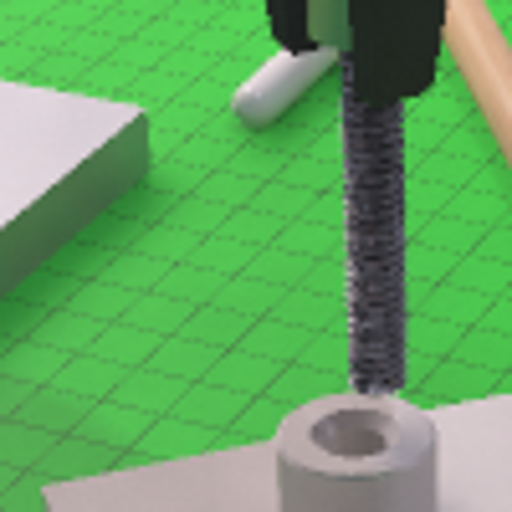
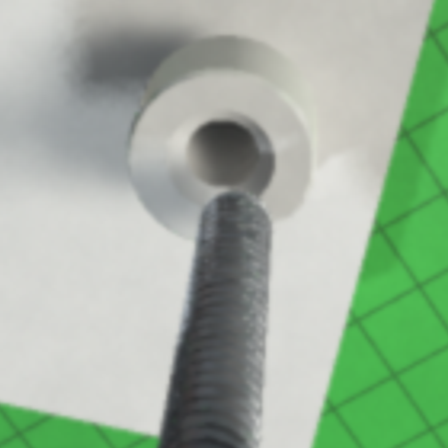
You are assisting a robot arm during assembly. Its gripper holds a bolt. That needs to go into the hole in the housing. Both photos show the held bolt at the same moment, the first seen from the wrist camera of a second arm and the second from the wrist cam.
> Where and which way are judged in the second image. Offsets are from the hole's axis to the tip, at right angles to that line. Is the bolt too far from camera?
Yes
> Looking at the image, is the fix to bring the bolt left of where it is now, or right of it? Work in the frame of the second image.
The fix is to bring it left.
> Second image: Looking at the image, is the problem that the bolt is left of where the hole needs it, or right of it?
It's right of it.
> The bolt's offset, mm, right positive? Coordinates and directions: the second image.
2.1 mm
